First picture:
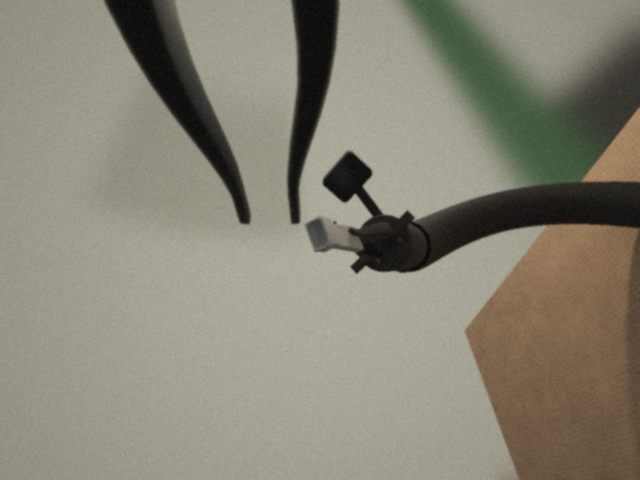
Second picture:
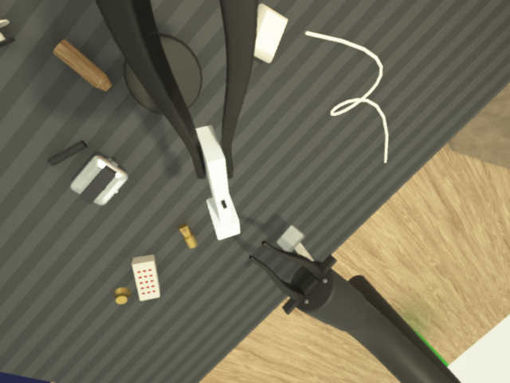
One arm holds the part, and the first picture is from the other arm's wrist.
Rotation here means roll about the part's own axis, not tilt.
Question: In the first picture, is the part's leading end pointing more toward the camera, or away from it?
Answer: toward
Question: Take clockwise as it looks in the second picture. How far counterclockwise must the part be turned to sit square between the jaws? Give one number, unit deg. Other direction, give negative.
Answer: -19.7
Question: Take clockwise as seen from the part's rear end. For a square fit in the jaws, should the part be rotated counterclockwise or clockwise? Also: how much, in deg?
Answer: clockwise, 19.7°
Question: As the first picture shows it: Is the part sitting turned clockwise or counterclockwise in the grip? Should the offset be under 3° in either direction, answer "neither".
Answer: clockwise
